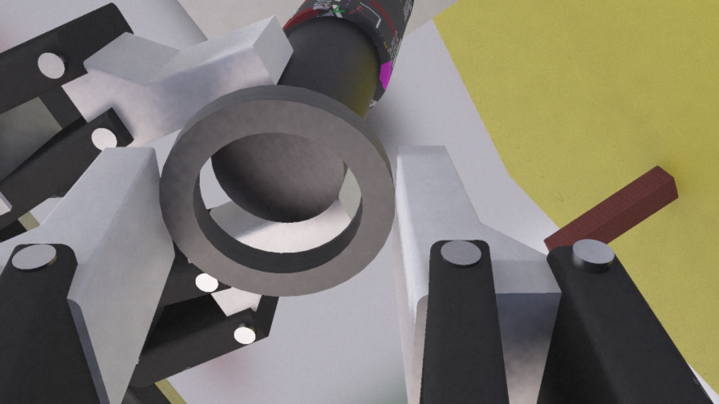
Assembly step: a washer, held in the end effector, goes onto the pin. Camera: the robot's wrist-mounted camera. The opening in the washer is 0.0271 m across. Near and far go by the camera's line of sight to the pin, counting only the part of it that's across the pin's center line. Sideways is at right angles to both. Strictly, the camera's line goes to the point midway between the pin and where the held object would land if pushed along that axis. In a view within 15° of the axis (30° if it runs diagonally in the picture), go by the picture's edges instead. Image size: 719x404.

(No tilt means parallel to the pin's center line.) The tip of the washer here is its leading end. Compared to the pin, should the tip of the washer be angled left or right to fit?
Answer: Right.

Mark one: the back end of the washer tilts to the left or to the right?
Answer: right

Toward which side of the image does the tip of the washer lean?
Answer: Left

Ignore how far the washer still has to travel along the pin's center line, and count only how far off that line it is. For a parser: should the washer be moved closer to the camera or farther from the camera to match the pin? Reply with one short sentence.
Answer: It should be moved farther from the camera.

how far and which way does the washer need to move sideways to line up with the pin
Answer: 2.5 mm left

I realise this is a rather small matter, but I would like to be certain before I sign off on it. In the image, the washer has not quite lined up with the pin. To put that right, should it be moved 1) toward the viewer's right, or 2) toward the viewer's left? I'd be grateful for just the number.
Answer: 2
